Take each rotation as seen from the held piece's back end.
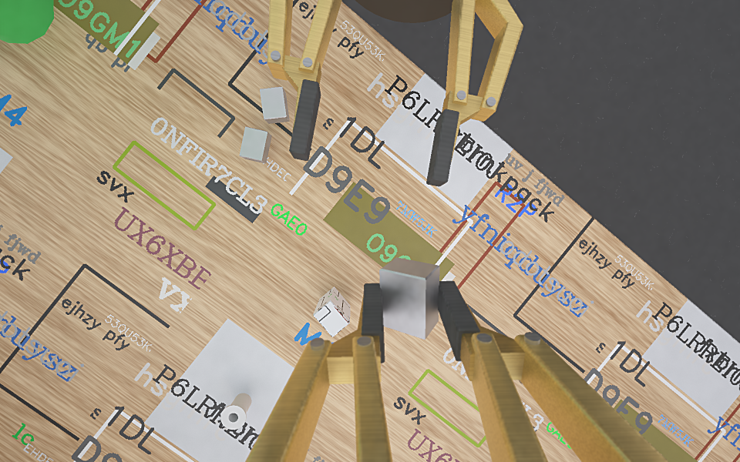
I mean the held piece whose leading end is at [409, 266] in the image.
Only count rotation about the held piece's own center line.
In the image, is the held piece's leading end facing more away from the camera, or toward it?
toward
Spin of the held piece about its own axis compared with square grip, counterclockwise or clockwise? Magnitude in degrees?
32° counterclockwise
